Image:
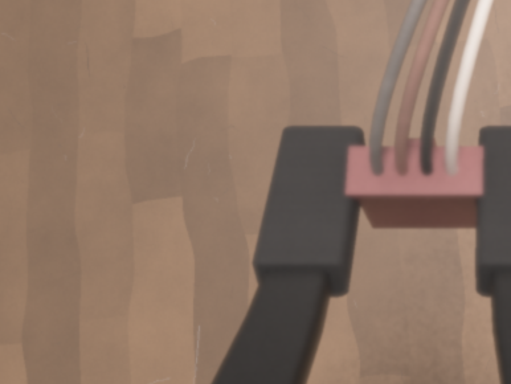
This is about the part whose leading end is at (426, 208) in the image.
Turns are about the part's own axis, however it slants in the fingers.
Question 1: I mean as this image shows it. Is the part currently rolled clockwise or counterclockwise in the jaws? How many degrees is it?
0 deg
